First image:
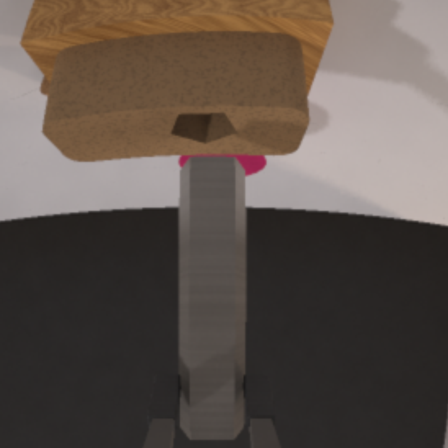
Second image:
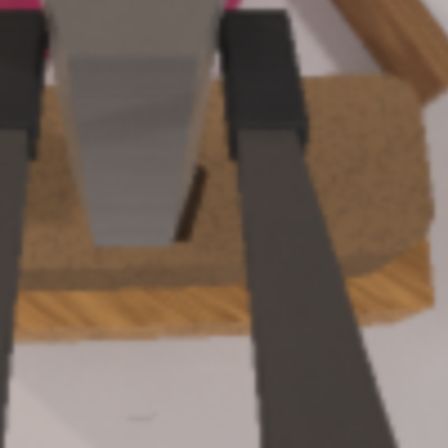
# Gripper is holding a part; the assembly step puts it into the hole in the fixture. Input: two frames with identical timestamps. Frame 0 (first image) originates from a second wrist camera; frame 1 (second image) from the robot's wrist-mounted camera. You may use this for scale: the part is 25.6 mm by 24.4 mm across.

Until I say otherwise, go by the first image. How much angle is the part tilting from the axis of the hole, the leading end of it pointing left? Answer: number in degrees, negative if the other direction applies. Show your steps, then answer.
Leading end at (212, 166)
50 mm back along its center line: (212, 295)
If it were straight, that would be at (211, 294)
The difference has a component of 0.8 px right
At about 2.72 px/mm, that's 0.8 / 2.72 = 0.3 mm
Its rear end leans asin(0.3 / 50) = 0° that way
Answer: 0
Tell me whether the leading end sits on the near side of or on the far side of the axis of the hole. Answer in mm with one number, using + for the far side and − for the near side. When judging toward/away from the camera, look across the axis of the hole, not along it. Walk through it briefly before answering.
The first image: leading end at (212, 166), hole at (203, 127)
The second image: leading end at (132, 196), hole at (149, 192)
Let g be the gap along the axis, d the offset away from the first image's camera, and s the offset to the right in the first image
s ≈ 3.8 mm
In the first image it looks 15.3 mm out along the axis: 0.87 g + 0.49 d - 0.01 s = 15.3
In the second image it looks -1.3 mm out along the axis: 0.22 g + 0.97 d - 0.07 s = -1.3
Solving: g = 20.9 mm, d = -5.8 mm
Answer: -5.8
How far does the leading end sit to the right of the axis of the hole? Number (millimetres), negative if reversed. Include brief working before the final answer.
Leading end at (212, 166), hole at (203, 127)
Gap along the axis ≈ 20.8 mm
Pushed straight in, it lands at (212, 121)
Its miss has a component of 9.5 px right
Scale that way ≈ 2.48 px/mm
Offset = 9.5 / 2.48 = 3.8 mm
Answer: 3.8
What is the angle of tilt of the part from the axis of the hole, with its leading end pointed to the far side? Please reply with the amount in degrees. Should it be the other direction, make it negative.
-3
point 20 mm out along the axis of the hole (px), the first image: (202, 170)
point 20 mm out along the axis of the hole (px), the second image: (151, 171)
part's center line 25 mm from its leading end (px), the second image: (132, 162)
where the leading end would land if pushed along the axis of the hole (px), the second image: (132, 215)
